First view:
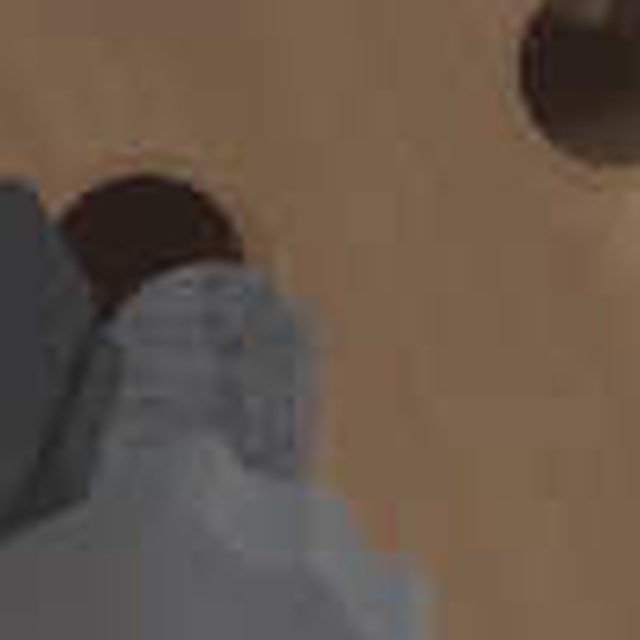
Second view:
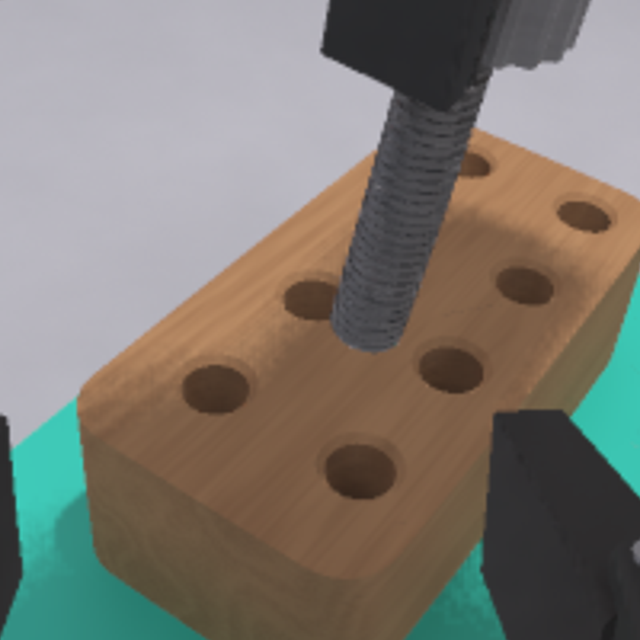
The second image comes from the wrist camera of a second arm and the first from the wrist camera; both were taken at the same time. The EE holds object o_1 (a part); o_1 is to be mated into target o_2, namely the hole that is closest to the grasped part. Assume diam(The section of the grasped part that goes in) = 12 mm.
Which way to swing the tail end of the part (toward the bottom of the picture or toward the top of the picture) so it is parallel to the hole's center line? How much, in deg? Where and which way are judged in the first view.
4° up

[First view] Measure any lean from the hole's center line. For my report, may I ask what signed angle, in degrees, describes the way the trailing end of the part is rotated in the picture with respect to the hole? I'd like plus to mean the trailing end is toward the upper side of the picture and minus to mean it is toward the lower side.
-4°

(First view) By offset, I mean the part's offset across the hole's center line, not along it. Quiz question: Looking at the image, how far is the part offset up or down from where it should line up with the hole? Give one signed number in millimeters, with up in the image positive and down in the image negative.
+1 mm

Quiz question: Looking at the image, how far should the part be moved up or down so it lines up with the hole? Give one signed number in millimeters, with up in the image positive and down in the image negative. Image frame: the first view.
-1 mm

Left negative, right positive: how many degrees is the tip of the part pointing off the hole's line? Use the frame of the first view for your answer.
7°

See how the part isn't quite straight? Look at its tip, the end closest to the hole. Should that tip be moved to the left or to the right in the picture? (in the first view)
Left

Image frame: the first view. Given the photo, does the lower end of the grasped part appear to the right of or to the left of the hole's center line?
right

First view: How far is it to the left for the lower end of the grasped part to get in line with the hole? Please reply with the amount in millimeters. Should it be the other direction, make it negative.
2
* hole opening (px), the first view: (146, 280)
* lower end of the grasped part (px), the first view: (213, 365)
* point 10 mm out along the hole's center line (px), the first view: (153, 311)
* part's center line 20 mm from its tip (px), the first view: (188, 476)
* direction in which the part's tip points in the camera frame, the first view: [0.00, -0.28, 0.96]
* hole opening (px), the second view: (361, 465)
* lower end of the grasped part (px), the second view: (366, 326)
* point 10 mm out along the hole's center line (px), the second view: (367, 427)
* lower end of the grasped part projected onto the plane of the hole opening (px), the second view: (347, 459)
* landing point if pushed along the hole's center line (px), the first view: (183, 259)
